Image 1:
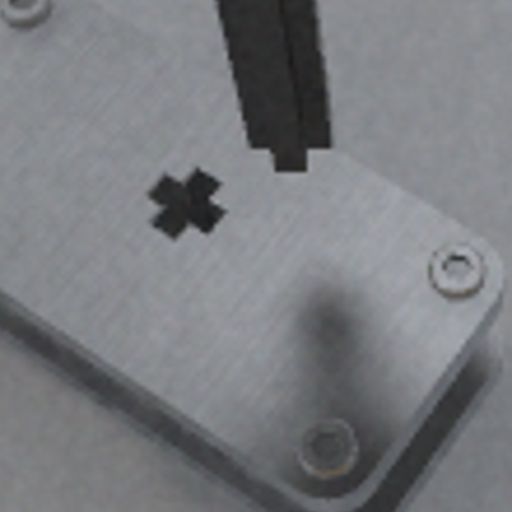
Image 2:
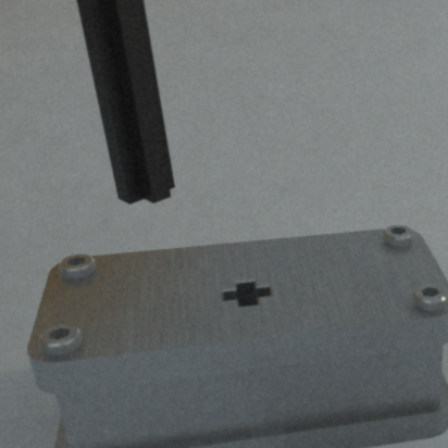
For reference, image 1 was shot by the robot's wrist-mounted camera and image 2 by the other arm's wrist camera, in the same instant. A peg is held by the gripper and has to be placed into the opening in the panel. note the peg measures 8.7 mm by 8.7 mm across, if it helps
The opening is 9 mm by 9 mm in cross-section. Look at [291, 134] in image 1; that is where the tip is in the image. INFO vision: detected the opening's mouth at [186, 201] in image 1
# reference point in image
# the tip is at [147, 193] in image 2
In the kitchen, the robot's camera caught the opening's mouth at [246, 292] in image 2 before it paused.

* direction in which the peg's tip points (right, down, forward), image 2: [0.01, 0.86, 0.50]
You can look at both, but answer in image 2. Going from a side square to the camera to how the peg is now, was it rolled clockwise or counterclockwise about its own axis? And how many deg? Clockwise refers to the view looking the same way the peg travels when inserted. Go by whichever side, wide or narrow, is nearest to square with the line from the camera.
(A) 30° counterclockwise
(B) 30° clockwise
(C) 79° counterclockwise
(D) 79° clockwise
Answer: A
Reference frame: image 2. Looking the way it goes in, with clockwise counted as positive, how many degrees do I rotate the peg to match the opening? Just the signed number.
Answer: +36
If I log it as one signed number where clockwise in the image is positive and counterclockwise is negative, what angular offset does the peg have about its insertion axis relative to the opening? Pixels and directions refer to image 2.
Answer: -36°
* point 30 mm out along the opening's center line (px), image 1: [141, 78]
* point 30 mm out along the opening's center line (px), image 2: [233, 145]
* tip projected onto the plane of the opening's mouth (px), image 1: [312, 230]
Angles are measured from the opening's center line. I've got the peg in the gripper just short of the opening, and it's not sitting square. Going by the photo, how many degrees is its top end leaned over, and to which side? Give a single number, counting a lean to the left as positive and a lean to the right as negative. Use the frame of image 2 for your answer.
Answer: 2°
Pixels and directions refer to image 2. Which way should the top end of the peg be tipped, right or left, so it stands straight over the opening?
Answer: It should be tipped right.
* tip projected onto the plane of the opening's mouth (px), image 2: [166, 316]
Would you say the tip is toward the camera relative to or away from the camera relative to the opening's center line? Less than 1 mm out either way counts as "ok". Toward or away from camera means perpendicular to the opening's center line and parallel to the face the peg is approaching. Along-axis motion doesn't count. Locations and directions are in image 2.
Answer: toward
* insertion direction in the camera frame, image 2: [-0.02, 0.87, 0.50]
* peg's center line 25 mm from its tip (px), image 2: [118, 41]
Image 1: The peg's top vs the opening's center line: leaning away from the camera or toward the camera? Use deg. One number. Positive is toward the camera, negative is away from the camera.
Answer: 1
